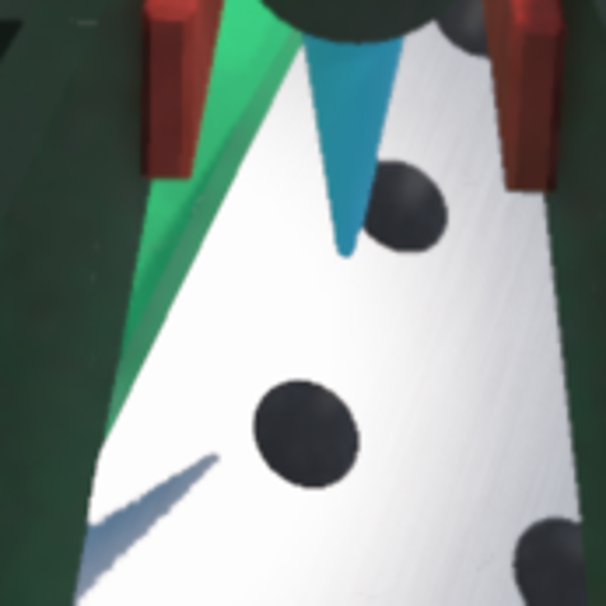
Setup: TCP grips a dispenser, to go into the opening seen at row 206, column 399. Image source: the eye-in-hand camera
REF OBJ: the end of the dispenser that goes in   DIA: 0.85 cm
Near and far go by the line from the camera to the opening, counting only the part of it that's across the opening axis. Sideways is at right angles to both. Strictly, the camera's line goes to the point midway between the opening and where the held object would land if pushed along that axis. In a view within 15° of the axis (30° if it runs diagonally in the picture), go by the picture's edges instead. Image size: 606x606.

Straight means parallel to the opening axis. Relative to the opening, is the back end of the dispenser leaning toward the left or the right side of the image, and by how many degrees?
Toward the left side, 14 degrees
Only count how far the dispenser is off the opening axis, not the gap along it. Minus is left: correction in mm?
1.5 mm
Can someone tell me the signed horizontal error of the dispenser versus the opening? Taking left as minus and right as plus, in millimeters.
-1.5 mm
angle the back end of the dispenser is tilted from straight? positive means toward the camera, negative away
+12°
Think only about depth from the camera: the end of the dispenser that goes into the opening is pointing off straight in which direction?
Away from the camera
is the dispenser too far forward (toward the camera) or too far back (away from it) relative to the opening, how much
too far forward, 20.1 mm
